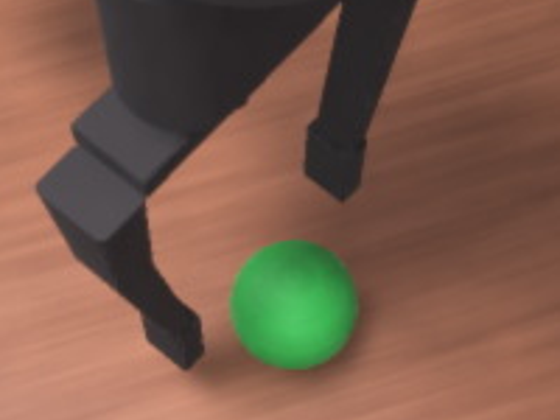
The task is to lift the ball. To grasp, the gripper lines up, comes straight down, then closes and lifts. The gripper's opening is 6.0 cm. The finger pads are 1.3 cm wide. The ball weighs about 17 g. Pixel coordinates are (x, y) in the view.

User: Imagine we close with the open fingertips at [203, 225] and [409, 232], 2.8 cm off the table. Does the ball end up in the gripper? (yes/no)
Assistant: no
